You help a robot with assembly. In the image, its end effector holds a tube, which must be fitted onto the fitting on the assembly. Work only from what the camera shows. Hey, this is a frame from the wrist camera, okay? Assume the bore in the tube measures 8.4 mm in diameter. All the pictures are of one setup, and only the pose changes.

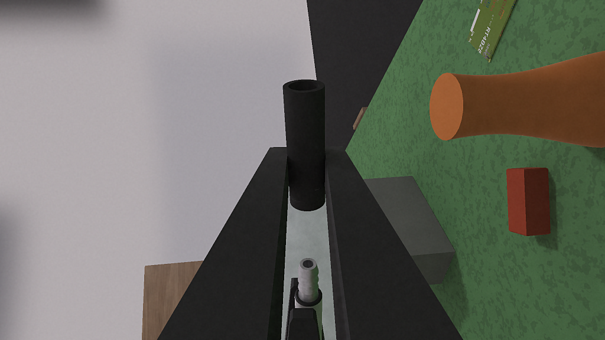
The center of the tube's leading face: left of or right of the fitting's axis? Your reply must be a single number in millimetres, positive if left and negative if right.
0
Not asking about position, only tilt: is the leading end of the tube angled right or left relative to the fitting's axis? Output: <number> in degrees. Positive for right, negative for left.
1
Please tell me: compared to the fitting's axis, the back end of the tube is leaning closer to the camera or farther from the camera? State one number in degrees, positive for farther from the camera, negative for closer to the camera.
0
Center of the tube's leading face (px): (307, 201)
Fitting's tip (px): (308, 263)

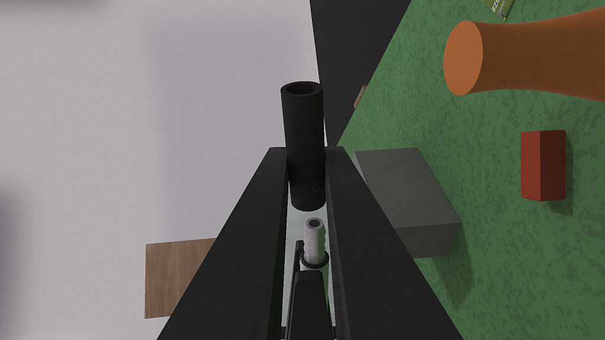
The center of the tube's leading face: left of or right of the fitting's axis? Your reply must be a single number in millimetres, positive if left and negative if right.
2
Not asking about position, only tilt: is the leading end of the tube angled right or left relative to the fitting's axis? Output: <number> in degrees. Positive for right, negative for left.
2
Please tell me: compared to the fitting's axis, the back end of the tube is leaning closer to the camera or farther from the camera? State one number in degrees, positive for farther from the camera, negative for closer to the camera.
0
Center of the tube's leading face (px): (308, 200)
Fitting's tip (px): (314, 223)

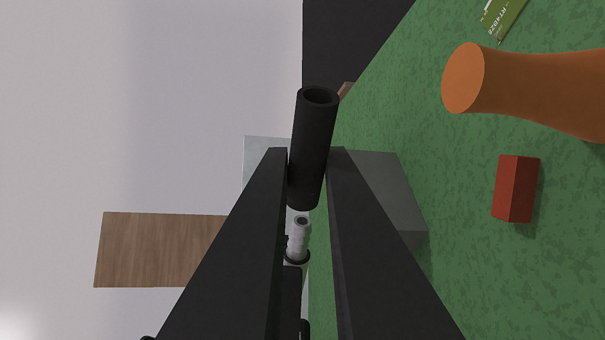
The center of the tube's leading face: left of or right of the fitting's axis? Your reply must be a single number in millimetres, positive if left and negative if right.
2
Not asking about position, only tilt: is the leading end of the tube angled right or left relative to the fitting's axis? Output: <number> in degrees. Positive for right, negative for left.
1
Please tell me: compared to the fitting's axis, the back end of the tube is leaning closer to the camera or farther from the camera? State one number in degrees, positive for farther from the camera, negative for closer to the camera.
-4
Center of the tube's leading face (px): (301, 199)
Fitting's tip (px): (302, 220)

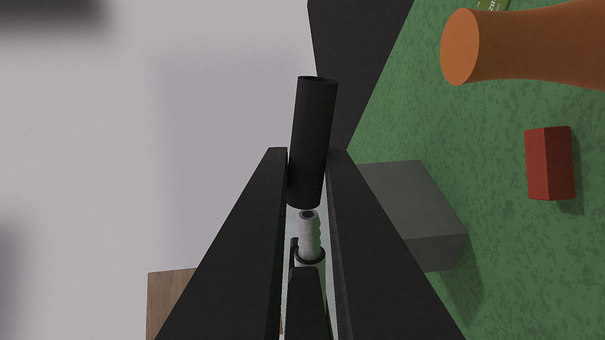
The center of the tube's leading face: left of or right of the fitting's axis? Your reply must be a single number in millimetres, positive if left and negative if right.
2
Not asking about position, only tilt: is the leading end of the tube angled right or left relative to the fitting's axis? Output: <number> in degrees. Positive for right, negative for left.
-9
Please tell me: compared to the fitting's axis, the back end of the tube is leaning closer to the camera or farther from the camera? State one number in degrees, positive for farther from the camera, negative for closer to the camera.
7
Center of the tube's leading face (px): (302, 201)
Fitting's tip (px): (308, 214)

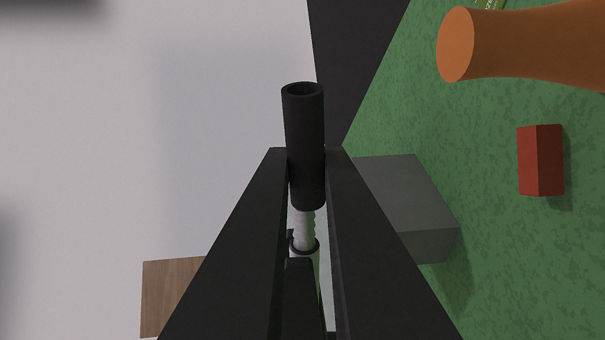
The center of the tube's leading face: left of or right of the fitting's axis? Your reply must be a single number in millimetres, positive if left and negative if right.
-2
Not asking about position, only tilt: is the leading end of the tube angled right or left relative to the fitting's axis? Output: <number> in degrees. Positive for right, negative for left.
2
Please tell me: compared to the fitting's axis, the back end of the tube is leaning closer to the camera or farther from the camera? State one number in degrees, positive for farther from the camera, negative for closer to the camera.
-4
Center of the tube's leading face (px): (308, 200)
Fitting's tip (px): (303, 206)

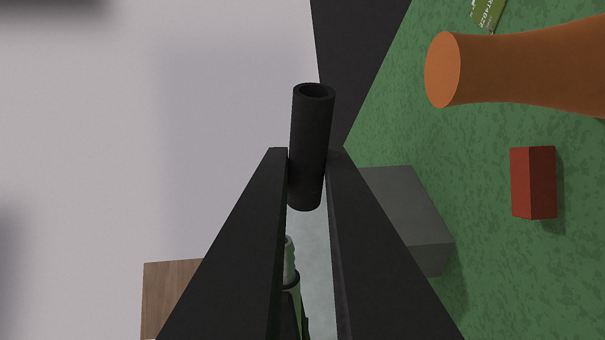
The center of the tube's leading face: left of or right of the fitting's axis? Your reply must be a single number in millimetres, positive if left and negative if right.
-7
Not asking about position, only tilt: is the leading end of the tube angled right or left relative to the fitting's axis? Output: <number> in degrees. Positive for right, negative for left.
-5
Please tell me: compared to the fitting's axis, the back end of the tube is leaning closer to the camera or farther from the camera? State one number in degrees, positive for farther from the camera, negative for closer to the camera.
-5
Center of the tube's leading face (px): (303, 200)
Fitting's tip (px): (282, 240)

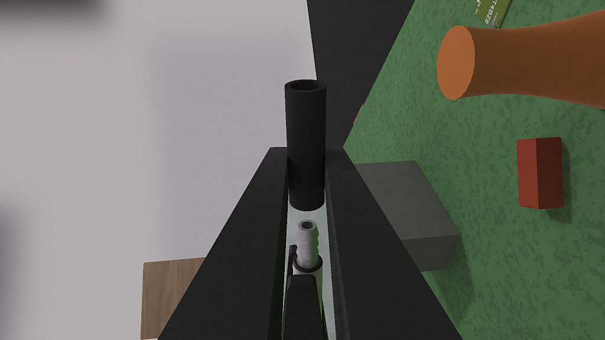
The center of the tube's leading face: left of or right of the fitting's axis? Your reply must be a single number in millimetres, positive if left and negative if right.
0
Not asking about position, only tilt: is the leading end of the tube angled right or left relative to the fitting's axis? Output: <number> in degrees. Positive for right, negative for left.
0
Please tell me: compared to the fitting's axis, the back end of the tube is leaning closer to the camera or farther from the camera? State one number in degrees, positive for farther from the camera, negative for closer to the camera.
0
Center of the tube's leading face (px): (306, 201)
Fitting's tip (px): (307, 225)
